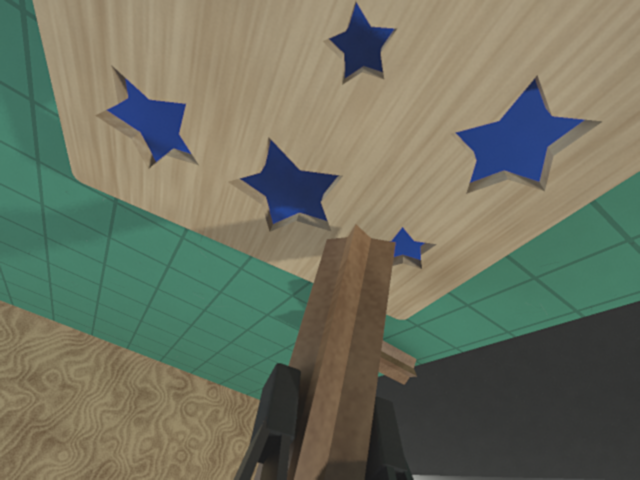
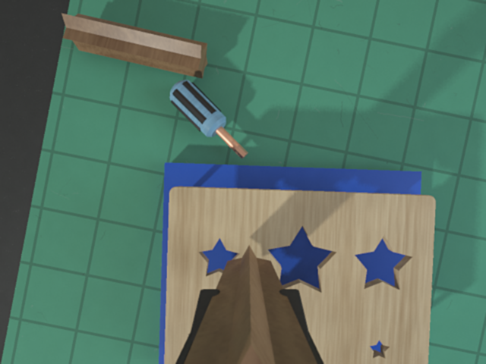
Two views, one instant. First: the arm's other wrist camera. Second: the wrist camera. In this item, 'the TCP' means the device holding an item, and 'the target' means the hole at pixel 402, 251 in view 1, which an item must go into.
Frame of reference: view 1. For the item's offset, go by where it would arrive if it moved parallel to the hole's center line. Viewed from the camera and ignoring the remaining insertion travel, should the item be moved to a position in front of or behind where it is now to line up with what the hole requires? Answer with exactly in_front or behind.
behind
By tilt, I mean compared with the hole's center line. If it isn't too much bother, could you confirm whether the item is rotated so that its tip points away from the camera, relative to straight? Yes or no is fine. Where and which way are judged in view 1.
No
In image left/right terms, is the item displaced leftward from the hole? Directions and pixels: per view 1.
Yes
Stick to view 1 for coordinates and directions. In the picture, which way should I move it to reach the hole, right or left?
right
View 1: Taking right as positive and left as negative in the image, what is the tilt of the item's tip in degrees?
4°
